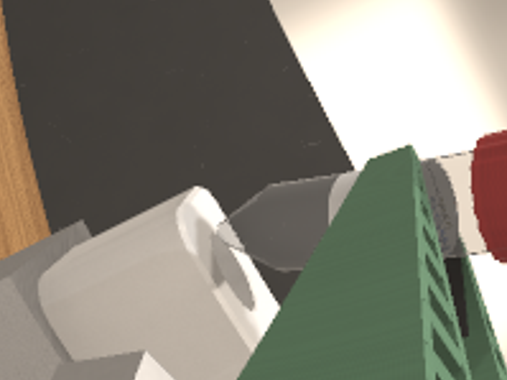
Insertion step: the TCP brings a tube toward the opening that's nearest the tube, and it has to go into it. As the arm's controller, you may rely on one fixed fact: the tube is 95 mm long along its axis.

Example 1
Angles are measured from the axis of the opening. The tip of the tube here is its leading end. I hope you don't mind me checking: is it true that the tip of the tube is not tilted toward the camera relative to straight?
Yes

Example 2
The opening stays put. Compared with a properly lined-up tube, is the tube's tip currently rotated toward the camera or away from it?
The tip is rotated 31° away from the camera.

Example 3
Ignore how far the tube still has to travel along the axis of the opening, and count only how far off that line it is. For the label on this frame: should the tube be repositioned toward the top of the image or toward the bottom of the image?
Bottom

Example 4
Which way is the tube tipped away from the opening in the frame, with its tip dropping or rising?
rising

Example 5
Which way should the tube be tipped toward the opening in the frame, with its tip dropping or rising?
dropping

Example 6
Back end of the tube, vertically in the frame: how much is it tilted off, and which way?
16°, down
